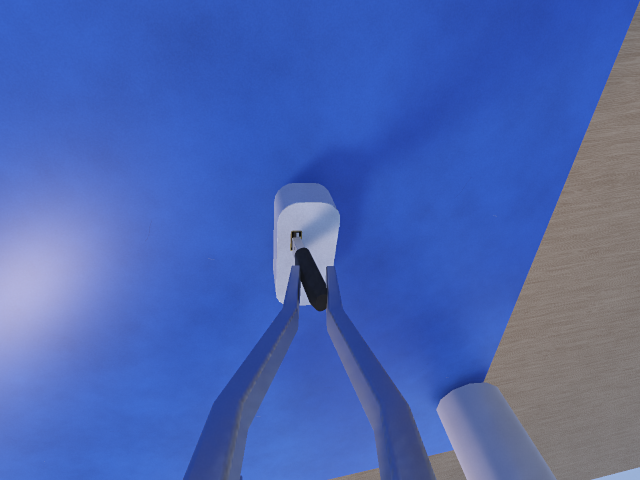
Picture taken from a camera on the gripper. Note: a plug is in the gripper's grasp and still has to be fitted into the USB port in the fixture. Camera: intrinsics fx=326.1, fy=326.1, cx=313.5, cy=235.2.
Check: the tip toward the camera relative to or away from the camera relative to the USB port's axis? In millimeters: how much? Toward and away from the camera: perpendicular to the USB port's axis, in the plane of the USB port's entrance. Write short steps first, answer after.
Tip at (296, 245), USB port at (296, 240)
Gap along the axis ≈ 2.0 mm
Pushed straight in, it lands at (295, 243)
Its miss has a component of 2.7 px away from the camera
Scale that way ≈ 1.45 px/mm
Offset = 2.7 / 1.45 = 1.9 mm
Answer: 1.9 mm away
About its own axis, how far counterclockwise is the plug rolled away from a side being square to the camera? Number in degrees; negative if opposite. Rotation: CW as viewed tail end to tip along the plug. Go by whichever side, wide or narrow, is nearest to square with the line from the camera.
-19
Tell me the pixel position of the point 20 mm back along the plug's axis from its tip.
(306, 268)
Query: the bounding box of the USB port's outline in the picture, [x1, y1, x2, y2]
[291, 231, 301, 250]
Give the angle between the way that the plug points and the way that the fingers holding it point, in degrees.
18
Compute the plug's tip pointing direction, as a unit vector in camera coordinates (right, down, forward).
[-0.30, -0.54, 0.79]
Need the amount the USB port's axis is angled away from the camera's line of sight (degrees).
35
